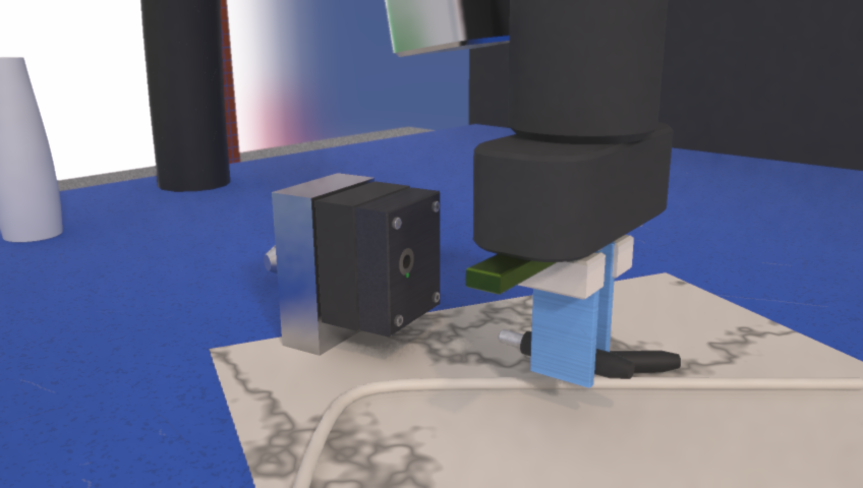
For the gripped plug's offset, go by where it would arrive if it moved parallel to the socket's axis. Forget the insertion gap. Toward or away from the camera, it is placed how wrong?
Too far away from the camera

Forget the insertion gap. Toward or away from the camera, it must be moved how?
Toward the camera

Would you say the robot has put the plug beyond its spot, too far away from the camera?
Yes

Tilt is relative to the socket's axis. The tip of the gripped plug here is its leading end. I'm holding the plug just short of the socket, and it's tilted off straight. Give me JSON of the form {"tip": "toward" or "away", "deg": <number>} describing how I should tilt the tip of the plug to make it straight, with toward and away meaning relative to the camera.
{"tip": "toward", "deg": 6}

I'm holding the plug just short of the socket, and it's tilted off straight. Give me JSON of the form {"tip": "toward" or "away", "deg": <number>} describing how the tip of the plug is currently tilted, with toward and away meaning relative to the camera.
{"tip": "away", "deg": 6}

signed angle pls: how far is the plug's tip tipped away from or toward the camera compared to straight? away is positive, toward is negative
+6°

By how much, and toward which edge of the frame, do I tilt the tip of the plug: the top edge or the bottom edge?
2° toward the bottom edge

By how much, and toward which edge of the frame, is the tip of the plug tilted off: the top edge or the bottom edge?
2° toward the top edge

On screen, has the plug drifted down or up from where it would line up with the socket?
Down
